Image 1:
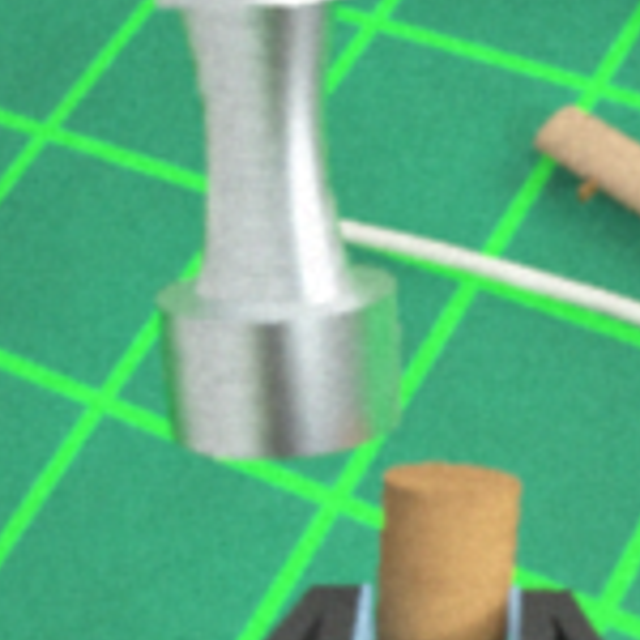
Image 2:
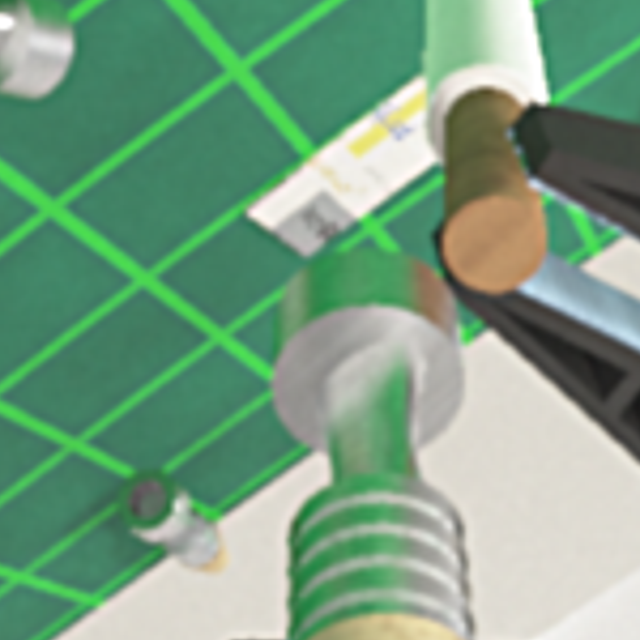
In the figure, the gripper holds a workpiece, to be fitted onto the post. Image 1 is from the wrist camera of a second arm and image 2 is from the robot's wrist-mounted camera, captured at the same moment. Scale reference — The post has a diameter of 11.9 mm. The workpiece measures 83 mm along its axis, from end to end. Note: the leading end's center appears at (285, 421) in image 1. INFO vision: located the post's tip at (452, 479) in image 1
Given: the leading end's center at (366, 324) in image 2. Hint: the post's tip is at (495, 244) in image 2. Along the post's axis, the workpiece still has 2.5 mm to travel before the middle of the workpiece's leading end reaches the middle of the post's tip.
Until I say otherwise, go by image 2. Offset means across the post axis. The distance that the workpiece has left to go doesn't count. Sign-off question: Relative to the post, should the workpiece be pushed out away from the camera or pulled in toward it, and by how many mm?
In toward the camera, 9.2 mm

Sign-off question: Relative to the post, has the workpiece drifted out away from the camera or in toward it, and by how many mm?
Out away from the camera, 9.2 mm

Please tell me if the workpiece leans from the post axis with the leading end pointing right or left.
Left

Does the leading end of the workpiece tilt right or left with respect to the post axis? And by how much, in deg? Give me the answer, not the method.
3.7 degrees left

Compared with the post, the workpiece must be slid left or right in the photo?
Right

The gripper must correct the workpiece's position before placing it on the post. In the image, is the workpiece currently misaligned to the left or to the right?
To the left

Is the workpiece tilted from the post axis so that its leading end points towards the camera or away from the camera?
Towards

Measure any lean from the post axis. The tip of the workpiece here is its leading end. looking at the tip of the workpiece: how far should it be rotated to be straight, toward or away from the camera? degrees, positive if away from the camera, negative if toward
+8.9°
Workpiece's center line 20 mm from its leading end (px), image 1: (270, 206)
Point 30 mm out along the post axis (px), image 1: (474, 131)
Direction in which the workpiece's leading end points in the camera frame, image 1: [0.04, 0.93, 0.37]
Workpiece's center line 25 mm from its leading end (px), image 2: (372, 457)
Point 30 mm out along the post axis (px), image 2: (503, 359)
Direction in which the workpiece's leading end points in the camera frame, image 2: [-0.03, -0.70, 0.72]
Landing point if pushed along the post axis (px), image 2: (366, 315)
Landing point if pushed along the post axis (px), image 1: (283, 448)

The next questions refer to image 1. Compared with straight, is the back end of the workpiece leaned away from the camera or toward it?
Toward the camera

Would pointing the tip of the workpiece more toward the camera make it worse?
No

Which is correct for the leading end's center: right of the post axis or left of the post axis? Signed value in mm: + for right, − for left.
-15.1
